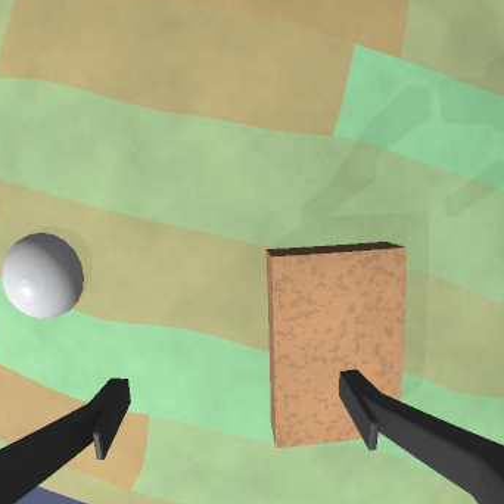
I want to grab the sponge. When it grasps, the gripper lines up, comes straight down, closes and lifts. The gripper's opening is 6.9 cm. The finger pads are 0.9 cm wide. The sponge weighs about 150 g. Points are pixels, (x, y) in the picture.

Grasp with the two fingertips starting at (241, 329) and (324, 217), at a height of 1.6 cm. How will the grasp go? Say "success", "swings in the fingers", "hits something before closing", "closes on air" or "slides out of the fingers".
slides out of the fingers
